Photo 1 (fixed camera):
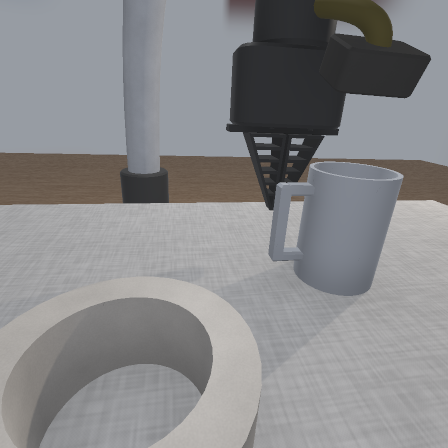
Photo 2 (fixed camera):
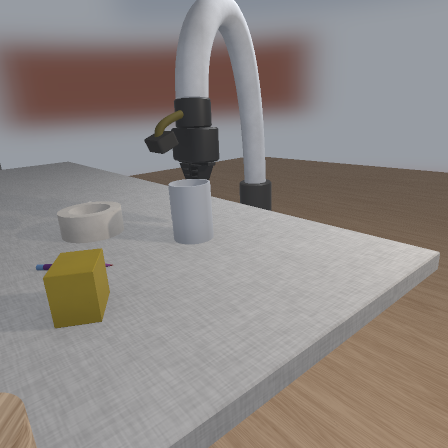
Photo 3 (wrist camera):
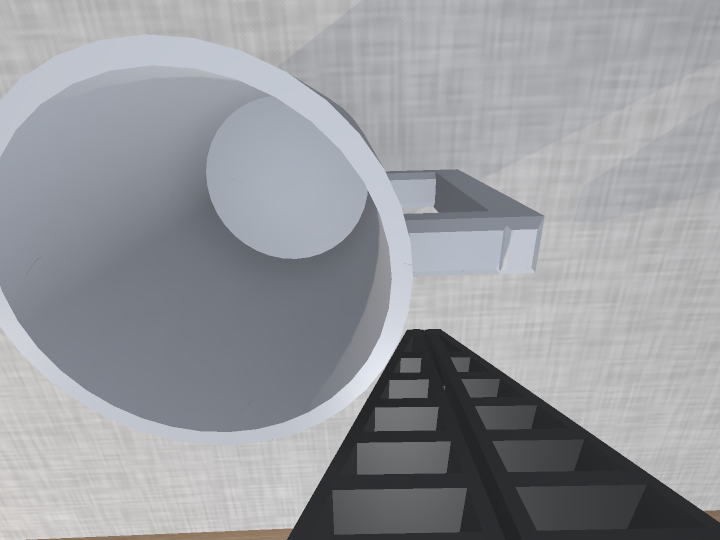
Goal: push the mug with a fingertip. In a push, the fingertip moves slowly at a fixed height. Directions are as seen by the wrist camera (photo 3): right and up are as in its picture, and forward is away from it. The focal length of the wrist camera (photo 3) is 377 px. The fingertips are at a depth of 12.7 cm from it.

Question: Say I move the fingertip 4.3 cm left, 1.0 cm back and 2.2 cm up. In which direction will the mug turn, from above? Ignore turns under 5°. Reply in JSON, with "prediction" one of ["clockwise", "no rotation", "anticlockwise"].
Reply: {"prediction": "clockwise"}

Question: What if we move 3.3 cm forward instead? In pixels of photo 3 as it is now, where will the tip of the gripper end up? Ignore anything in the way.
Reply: [409, 330]

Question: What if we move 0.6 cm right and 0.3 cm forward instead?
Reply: [437, 344]
